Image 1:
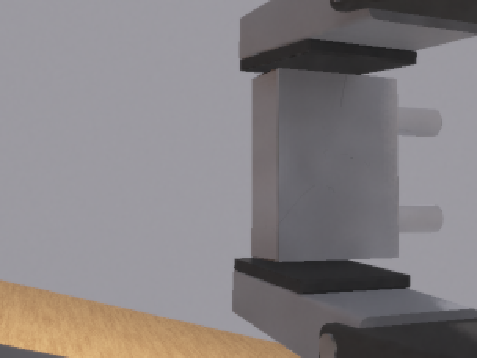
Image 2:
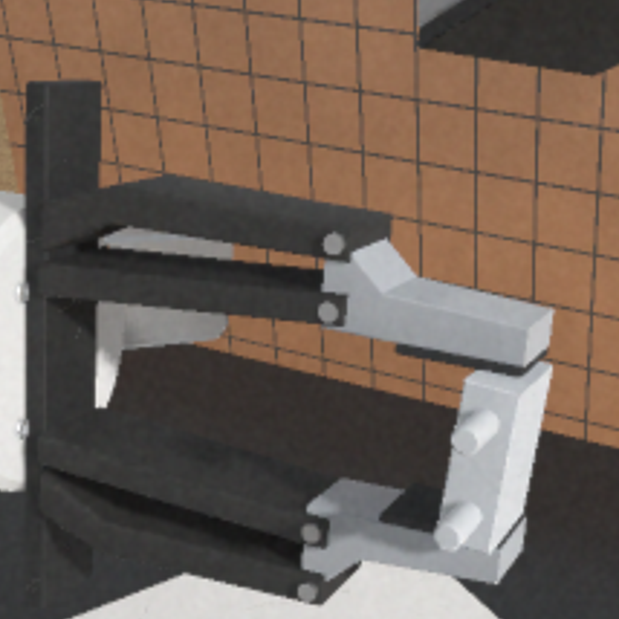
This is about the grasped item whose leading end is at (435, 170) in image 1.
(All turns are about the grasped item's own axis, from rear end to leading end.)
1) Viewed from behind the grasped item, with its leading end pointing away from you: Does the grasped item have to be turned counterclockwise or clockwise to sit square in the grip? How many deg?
4 degrees clockwise
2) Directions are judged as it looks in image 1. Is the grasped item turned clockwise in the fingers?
No
